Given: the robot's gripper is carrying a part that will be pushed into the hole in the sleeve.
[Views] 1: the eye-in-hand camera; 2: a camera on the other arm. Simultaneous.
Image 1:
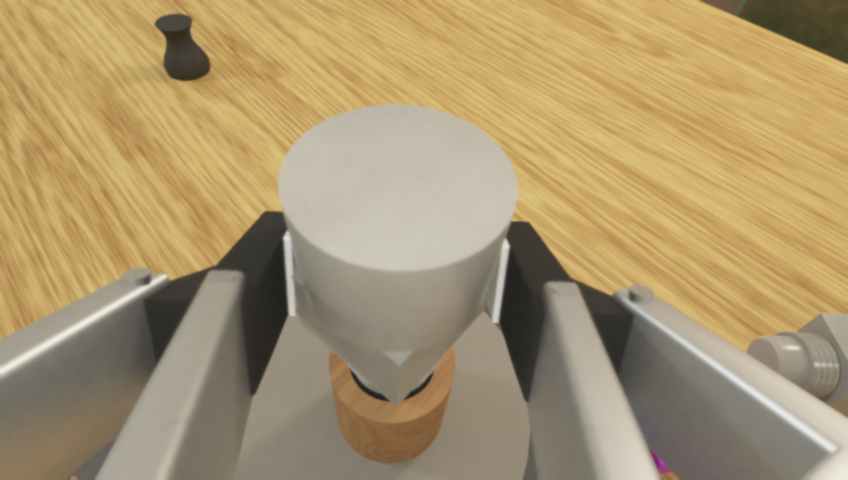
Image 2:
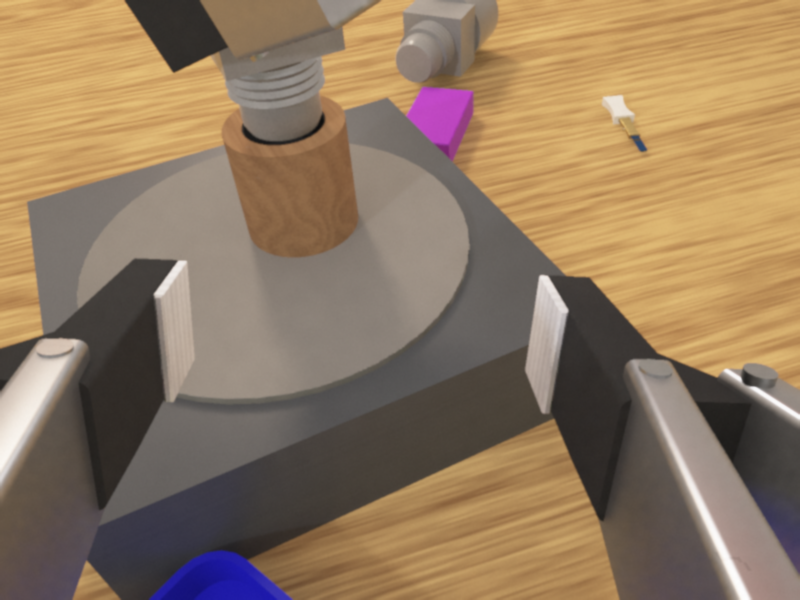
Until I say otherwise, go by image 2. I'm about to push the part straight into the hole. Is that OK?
Yes. It's lined up and straight, so slide it straight in.
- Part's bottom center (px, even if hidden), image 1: [392, 360]
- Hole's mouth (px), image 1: [392, 359]
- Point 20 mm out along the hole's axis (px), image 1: [393, 328]
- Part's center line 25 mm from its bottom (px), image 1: [394, 320]
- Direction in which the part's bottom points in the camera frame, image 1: [-0.07, 0.64, 0.77]
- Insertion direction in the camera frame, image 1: [-0.06, 0.64, 0.77]
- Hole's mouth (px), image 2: [283, 122]
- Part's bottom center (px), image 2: [284, 122]
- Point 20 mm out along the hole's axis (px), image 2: [271, 64]
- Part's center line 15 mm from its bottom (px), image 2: [275, 79]
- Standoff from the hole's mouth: 0.2 mm
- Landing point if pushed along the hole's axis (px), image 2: [284, 122]
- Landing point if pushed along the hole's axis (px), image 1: [392, 360]
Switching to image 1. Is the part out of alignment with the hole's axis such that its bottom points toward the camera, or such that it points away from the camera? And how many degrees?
0 degrees
